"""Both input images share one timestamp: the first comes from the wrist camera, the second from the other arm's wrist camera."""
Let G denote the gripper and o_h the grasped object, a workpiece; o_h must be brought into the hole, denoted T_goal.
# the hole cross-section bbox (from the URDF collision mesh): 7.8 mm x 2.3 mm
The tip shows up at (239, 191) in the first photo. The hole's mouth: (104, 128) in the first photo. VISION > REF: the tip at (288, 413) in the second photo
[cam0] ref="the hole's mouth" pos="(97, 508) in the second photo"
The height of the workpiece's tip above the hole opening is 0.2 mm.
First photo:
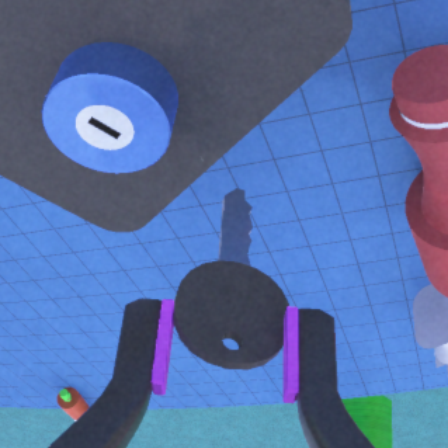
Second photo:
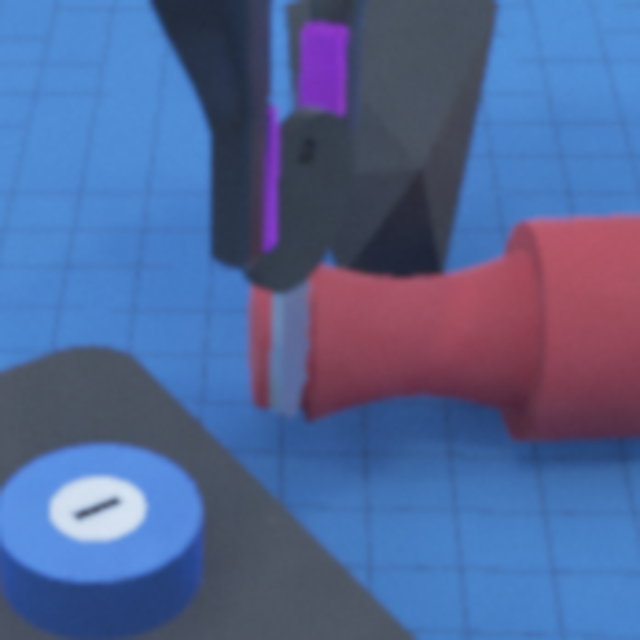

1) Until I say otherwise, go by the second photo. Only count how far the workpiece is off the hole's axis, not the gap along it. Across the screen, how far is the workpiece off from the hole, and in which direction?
28 mm to the right
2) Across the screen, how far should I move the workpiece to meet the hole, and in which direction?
28 mm to the left
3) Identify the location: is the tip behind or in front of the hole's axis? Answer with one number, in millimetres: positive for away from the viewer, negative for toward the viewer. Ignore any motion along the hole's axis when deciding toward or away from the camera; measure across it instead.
21
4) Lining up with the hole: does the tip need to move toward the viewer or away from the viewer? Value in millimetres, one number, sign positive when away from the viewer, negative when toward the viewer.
-21
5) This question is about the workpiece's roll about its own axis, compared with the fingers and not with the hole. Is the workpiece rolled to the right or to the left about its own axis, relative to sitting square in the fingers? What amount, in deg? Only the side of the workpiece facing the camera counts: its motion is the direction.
left, 13.0°
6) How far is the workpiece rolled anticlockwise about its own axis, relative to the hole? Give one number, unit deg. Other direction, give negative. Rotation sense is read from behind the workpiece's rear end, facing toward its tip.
22.1
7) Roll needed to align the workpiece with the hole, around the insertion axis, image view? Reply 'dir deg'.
cw 22.1
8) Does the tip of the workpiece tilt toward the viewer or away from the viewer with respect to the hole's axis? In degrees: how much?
toward, 2.7°
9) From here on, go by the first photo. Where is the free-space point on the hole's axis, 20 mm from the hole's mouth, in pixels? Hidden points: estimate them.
(81, 195)
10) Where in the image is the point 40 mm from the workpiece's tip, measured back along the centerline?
(231, 340)
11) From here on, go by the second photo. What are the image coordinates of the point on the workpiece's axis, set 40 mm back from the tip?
(297, 156)
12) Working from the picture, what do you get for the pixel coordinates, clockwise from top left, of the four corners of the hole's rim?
(69, 513), (117, 494), (125, 503), (77, 522)
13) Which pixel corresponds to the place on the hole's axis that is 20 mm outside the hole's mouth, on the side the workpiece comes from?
(91, 392)
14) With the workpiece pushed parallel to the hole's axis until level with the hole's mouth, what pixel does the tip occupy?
(288, 414)
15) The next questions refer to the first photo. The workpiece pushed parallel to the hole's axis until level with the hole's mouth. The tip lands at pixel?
(239, 191)
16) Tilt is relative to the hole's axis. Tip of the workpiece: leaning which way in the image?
Left
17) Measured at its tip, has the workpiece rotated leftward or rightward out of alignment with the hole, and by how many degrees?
Leftward, 1.7°
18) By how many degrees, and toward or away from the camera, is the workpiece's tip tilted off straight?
2.4 degrees, away from the camera.
